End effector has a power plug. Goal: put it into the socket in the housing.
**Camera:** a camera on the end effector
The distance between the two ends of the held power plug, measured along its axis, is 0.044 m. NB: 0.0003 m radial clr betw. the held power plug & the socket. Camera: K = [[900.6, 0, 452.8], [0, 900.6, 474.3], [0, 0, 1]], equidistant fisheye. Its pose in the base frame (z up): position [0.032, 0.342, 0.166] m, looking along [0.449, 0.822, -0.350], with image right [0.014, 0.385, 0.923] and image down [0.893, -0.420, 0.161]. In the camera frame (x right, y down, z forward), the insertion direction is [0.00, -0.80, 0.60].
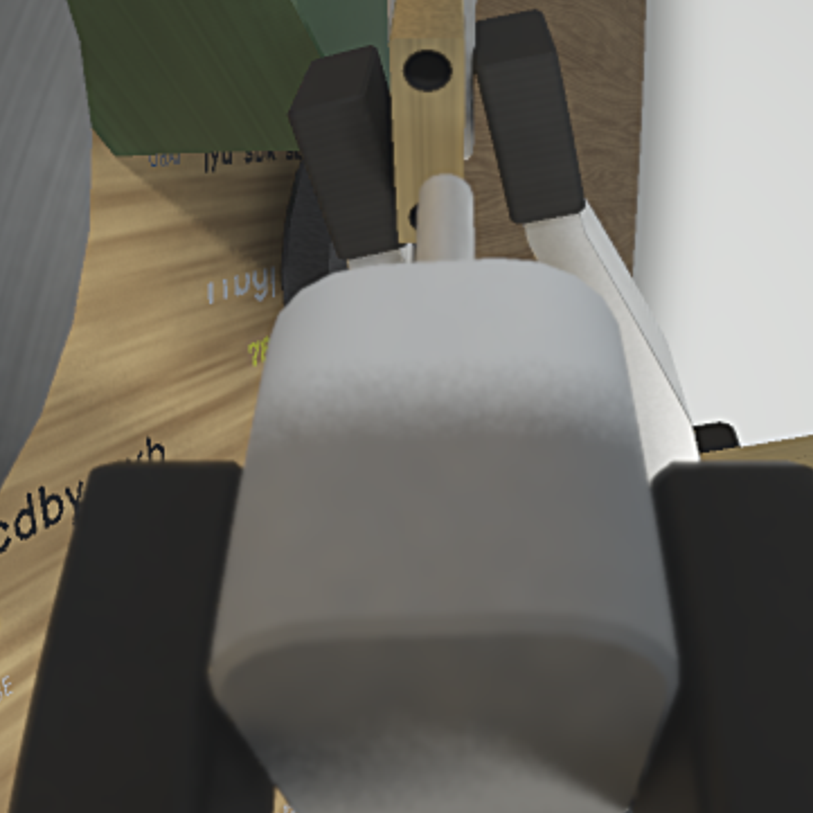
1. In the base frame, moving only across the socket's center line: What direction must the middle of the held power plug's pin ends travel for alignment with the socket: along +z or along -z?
-z
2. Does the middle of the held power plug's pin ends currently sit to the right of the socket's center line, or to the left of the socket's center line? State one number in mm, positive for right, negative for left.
2.5
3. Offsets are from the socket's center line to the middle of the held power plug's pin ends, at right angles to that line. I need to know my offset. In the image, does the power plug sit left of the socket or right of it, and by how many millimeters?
Right of it, 2.5 mm
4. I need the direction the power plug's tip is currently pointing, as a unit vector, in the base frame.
[-0.41, 0.85, -0.35]
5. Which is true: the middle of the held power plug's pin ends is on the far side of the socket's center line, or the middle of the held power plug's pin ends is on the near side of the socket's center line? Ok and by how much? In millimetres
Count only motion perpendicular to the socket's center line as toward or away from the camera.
Near side, 0.1 mm
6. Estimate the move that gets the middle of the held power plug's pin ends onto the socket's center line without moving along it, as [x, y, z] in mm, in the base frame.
[0.0, -1.0, -2.4]
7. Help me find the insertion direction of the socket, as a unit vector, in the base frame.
[-0.44, 0.83, -0.34]
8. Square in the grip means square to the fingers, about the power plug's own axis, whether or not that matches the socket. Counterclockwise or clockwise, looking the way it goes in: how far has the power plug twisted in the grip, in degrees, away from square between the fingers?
counterclockwise, 3.5 degrees
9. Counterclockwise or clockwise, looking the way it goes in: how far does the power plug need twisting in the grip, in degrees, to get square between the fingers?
clockwise, 3.5 degrees
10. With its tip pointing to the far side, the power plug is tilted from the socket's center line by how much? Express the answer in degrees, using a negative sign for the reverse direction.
2.2
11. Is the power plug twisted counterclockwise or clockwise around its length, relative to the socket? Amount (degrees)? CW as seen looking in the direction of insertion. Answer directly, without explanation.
Counterclockwise, 3.5 degrees
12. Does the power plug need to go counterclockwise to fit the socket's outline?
No
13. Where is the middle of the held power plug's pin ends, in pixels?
(452, 282)
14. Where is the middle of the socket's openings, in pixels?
(429, 148)
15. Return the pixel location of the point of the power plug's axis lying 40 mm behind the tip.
(453, 703)
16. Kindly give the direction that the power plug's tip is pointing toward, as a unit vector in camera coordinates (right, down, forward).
[0.00, -0.77, 0.63]
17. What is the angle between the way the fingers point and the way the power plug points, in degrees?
2.0 degrees
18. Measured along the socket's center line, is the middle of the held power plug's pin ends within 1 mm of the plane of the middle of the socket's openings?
No
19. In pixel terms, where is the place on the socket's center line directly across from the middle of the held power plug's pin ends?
(423, 282)
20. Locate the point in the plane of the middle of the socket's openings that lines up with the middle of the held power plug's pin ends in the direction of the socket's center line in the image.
(452, 147)
